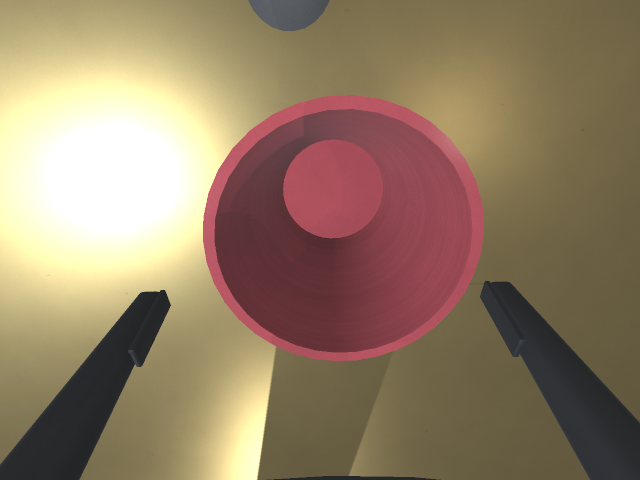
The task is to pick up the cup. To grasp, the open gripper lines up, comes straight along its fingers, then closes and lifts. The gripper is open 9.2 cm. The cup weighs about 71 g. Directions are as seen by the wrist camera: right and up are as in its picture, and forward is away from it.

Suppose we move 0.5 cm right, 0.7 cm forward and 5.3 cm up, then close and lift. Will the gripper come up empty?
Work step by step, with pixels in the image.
Open fingertips: (192, 125) and (486, 115)
Their height above the table: 7.2 cm
Way in: clear.
The fingers overlap it by 1.6 cm from their tips.
They meet a corner or a slope.
That's too steep for friction to hold.
Answer: Yes

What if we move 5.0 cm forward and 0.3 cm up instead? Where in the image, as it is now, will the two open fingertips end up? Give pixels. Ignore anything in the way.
(217, 271) and (428, 265)

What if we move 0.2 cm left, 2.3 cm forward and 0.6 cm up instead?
(191, 270) and (447, 263)

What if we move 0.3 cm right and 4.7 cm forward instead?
(222, 279) and (437, 273)
